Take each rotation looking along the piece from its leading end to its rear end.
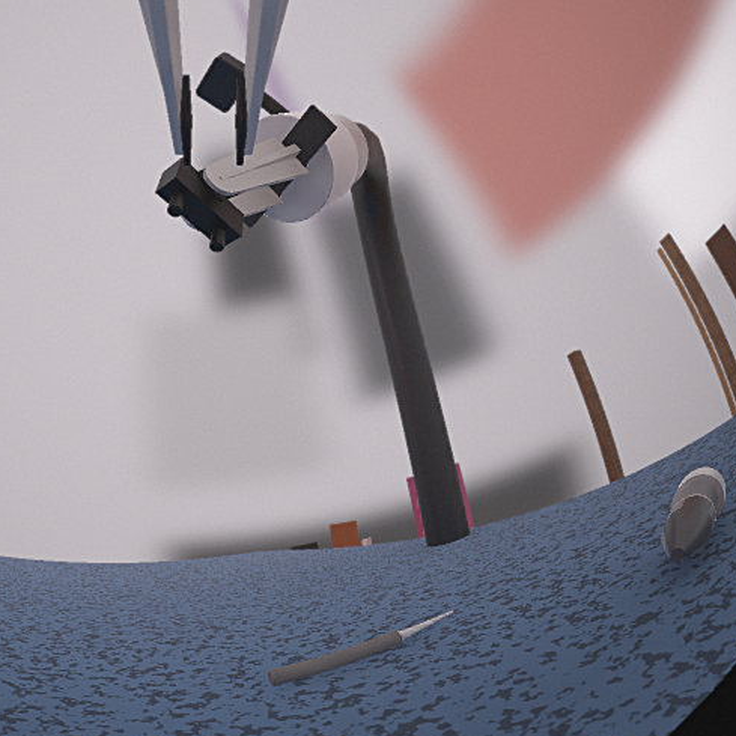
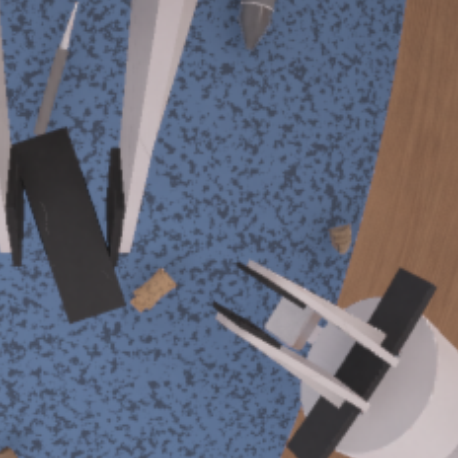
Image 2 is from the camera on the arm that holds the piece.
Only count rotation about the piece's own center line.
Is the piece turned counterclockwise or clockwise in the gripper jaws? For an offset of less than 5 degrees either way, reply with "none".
clockwise
